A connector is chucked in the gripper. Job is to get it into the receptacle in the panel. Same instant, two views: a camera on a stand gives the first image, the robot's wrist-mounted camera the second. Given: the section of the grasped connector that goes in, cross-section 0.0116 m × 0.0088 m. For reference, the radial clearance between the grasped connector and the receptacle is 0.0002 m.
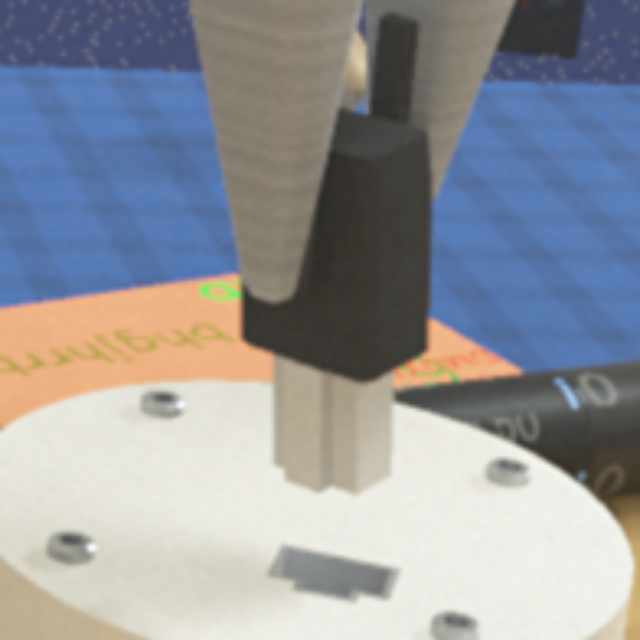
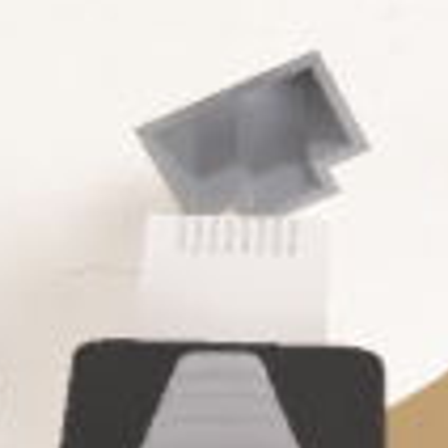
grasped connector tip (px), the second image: (238, 254)
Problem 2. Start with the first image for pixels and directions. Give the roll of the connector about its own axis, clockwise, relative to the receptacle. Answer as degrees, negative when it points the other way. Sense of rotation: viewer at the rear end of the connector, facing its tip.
26
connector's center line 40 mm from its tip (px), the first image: (336, 134)
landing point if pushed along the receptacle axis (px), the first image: (319, 571)
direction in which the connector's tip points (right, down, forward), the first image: [0.03, 0.95, 0.31]
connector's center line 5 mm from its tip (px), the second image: (235, 304)
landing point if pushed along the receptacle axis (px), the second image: (234, 154)
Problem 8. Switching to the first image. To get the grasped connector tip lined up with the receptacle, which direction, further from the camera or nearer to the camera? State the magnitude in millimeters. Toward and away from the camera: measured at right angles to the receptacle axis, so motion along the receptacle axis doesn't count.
further, 0.3 mm
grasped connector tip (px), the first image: (331, 472)
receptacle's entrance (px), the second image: (252, 139)
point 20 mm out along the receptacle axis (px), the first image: (355, 409)
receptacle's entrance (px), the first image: (334, 572)
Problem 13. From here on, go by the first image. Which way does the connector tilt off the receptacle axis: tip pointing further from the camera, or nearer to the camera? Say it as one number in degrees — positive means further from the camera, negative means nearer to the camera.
2
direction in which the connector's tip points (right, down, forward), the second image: [0.05, -0.62, 0.79]
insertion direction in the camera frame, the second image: [-0.02, -0.55, 0.84]
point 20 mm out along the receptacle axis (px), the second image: (261, 308)
